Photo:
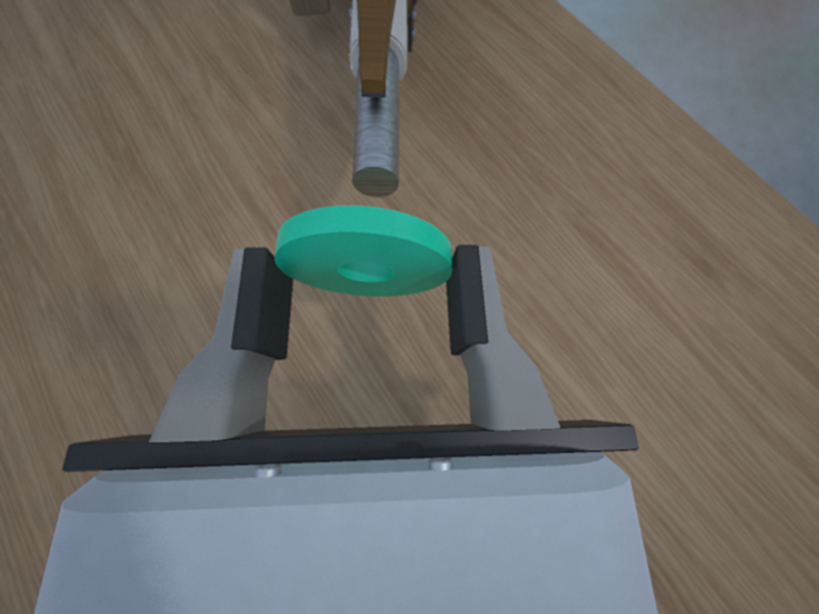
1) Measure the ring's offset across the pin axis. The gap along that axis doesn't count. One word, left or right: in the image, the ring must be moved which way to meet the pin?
right

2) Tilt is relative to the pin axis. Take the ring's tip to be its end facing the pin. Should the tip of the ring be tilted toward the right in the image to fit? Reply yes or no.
no

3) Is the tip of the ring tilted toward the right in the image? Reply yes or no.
yes

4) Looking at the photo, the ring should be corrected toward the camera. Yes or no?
No

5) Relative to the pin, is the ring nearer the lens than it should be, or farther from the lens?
Nearer

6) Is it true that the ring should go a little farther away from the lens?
Yes
